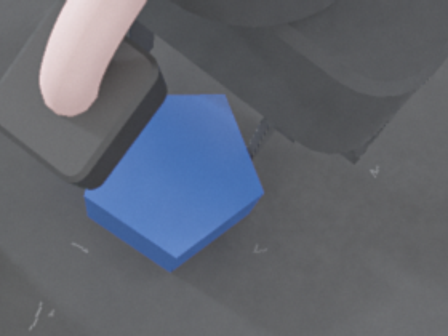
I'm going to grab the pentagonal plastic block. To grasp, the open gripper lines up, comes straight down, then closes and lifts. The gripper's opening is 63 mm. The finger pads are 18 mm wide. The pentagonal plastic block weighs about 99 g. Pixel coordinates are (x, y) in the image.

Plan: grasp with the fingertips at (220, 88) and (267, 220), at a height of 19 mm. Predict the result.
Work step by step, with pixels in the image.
Way in: clear.
The fingers overlap it by 12 mm from their tips.
Width at the pads: 49 mm
Once gripped, the pads press on it about 20° from head-on.
Weight: about 99 g
Center of mass: (170, 178), 30 mm horizontally from the middle of where it's gripped
The pads can hold that.
Answer: It's held firmly, and lifts cleanly.
